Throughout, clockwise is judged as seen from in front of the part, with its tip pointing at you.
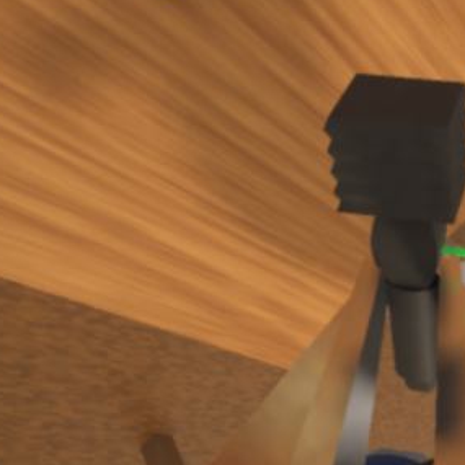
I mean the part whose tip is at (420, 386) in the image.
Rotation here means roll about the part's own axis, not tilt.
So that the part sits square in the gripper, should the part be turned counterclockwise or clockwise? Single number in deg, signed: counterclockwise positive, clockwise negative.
-12
